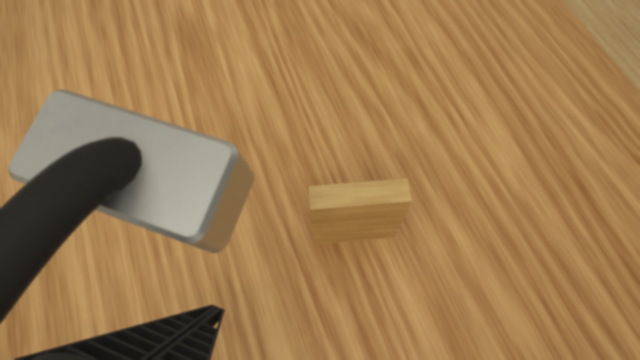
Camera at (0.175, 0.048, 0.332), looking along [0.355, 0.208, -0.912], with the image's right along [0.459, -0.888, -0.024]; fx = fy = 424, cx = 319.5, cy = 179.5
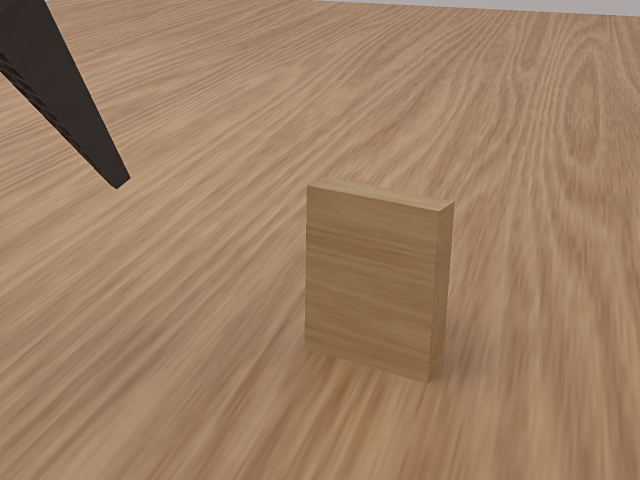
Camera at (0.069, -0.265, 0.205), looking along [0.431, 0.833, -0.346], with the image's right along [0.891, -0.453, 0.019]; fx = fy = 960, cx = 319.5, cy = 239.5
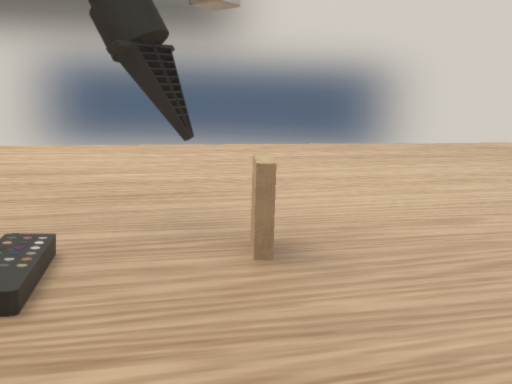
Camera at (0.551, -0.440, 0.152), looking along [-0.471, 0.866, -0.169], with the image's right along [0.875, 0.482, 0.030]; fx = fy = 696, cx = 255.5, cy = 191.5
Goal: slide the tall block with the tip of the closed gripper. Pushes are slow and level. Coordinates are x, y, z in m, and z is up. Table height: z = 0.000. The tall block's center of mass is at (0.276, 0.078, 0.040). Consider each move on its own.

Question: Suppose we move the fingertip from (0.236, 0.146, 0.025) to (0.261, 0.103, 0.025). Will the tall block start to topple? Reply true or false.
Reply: false

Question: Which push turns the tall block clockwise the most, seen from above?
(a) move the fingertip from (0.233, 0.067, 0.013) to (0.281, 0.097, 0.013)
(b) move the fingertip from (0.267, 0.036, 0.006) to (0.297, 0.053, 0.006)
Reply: (a)
